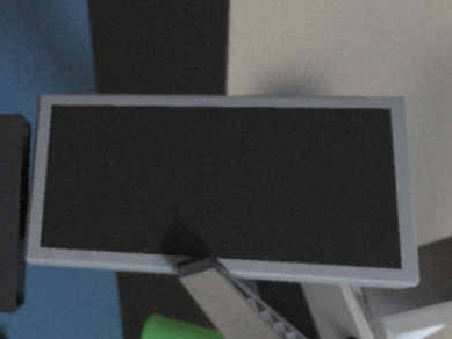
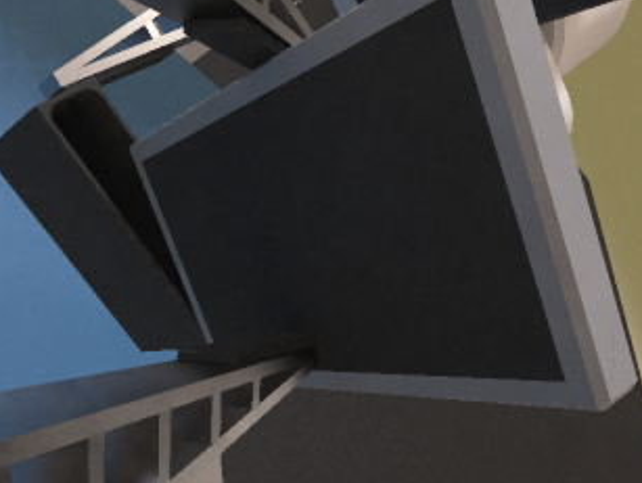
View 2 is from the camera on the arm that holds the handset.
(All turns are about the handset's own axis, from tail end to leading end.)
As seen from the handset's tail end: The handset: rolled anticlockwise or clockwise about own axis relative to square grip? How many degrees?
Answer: 21.2° anticlockwise
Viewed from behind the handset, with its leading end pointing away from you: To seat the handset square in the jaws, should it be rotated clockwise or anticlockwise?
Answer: Clockwise
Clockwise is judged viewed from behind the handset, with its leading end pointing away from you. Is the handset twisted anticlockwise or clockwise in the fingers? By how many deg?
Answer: 21.2° anticlockwise
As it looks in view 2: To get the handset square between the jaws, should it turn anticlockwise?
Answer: No
